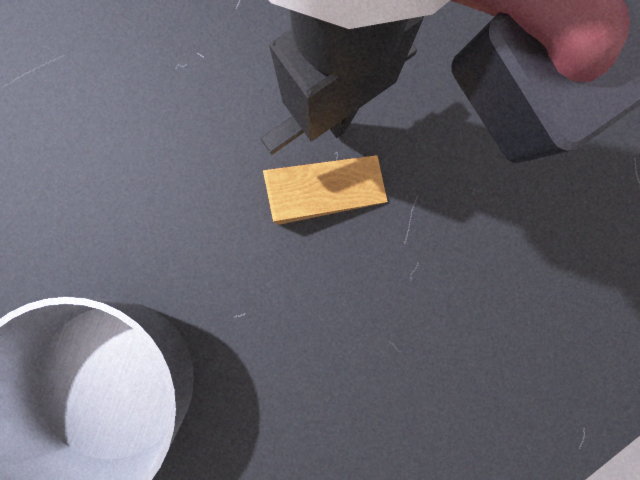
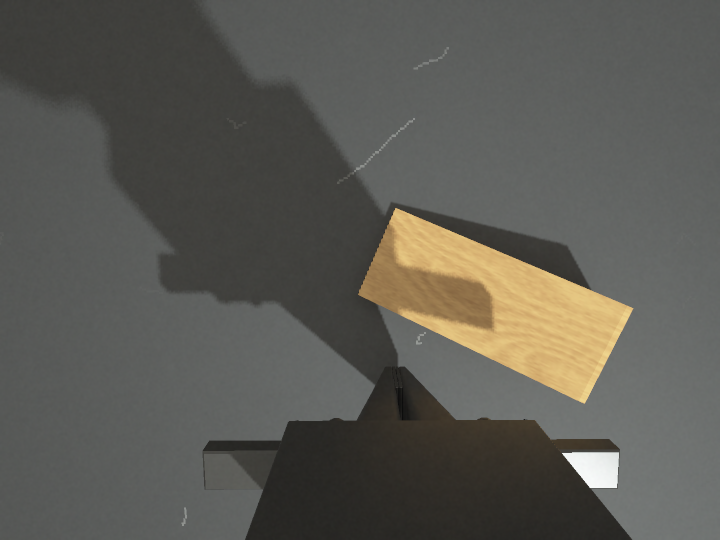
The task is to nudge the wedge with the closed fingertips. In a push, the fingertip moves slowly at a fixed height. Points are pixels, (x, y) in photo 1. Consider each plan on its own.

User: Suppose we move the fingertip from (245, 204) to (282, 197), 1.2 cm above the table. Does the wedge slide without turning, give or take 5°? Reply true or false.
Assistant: true

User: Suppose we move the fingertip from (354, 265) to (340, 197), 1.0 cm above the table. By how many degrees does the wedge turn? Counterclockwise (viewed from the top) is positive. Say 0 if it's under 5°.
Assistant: 21

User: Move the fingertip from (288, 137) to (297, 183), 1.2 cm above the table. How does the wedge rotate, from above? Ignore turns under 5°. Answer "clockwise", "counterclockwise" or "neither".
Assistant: counterclockwise

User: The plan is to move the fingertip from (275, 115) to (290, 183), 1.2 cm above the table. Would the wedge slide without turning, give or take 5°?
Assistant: No.

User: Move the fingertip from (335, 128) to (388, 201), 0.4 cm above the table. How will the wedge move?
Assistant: It slides, and turns clockwise by about 30° (seen from above).

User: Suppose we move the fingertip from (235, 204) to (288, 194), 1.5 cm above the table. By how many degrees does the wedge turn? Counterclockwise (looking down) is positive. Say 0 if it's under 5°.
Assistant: 0

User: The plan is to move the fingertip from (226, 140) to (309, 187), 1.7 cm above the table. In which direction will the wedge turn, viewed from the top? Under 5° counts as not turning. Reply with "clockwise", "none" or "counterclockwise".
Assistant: counterclockwise

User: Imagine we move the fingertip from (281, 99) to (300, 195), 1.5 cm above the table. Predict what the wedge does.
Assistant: It slides, and turns counterclockwise by about 30° (seen from above).

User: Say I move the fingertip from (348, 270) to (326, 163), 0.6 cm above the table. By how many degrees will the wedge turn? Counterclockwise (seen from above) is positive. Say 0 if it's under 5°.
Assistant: 58

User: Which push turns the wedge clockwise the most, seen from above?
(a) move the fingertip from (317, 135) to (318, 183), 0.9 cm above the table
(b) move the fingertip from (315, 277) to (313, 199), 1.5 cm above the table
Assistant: (a)
